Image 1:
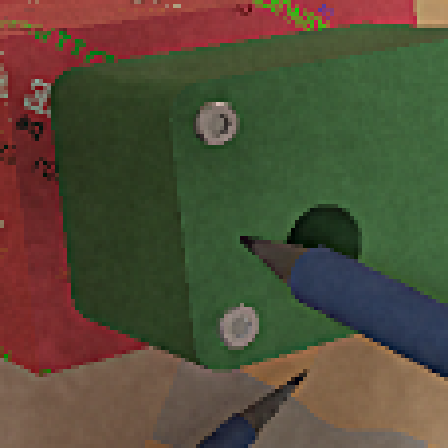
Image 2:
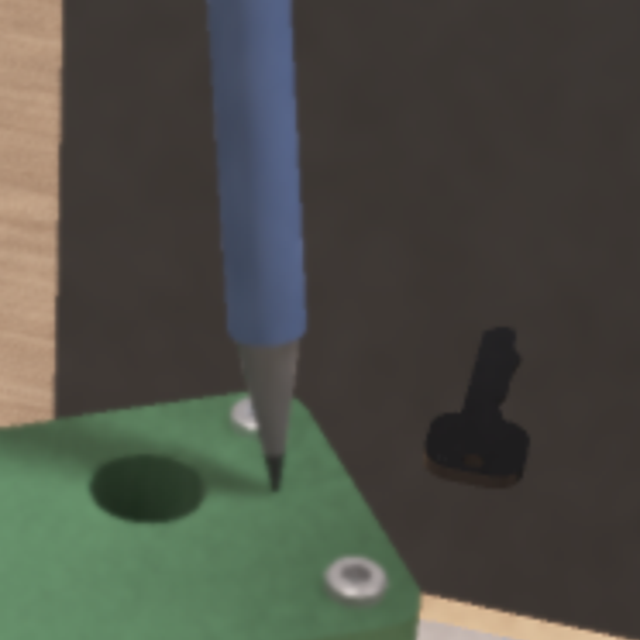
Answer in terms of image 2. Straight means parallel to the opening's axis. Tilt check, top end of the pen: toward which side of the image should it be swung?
Right
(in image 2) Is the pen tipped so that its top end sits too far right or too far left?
left
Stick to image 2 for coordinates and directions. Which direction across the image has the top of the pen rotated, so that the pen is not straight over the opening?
Left
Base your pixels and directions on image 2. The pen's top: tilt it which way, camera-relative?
Toward the camera.
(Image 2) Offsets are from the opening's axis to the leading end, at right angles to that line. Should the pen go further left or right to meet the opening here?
left
